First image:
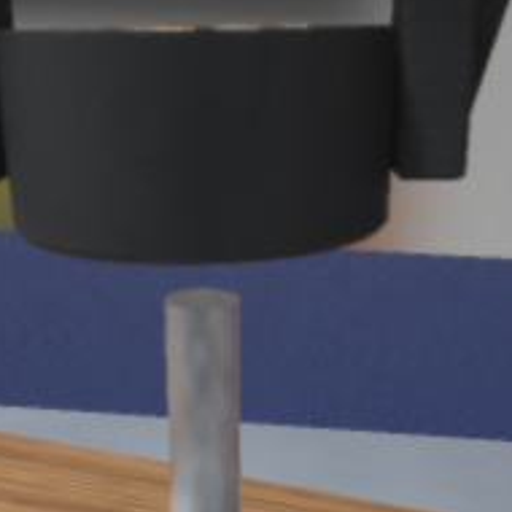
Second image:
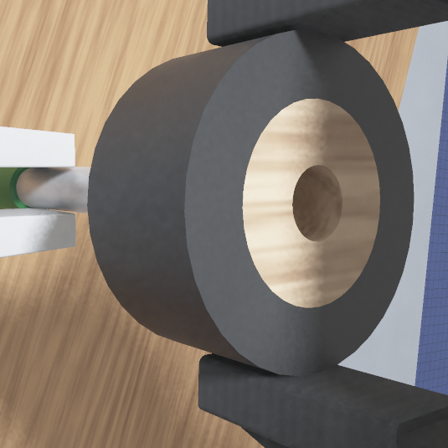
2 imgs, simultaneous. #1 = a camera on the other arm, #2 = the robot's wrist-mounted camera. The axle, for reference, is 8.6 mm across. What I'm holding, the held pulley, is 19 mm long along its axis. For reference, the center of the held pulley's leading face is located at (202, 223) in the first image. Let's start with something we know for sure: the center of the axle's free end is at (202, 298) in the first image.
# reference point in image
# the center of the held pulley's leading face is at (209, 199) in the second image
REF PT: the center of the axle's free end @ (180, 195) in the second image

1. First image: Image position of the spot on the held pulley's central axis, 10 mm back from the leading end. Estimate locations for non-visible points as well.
(199, 126)

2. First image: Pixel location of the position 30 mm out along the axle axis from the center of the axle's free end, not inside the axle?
(197, 9)

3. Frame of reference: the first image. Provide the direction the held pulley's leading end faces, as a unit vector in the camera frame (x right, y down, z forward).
[0.02, 0.92, 0.40]

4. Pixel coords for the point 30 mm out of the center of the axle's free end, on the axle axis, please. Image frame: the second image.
(339, 204)

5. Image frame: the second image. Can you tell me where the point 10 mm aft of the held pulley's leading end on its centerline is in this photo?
(260, 201)

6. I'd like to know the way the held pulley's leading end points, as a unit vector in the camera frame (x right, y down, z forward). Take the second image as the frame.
[-0.63, -0.02, 0.78]

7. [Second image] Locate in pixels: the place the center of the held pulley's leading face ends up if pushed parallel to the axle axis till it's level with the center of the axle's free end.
(170, 197)

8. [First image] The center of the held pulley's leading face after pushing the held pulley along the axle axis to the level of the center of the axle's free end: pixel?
(203, 303)

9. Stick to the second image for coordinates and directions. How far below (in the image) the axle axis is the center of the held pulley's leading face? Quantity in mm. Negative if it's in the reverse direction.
0.3

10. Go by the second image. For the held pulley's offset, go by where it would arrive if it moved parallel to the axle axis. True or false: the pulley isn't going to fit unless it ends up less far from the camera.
False

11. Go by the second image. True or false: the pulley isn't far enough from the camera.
True
